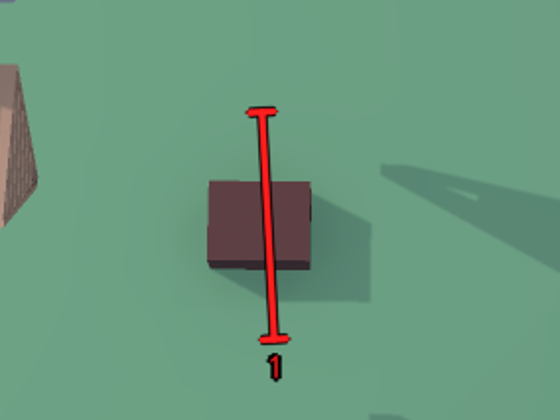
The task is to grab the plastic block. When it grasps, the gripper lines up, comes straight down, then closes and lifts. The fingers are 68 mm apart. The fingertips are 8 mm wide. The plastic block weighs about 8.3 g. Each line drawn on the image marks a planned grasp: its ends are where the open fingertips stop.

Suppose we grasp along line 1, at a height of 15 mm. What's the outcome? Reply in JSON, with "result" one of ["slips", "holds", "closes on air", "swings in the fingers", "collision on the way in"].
{"result": "closes on air"}
